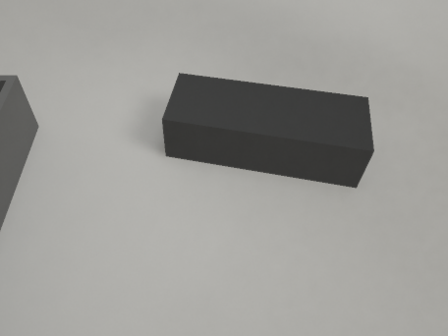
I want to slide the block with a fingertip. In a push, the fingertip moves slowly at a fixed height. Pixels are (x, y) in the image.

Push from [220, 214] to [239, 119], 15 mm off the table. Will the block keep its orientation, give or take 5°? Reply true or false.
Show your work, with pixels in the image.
In the image, it goes mostly up.
The center of mass is at [263, 127].
The push's line passes left of the center of mass.
Pushing up, left of the center of mass, turns it clockwise.
Answer: false
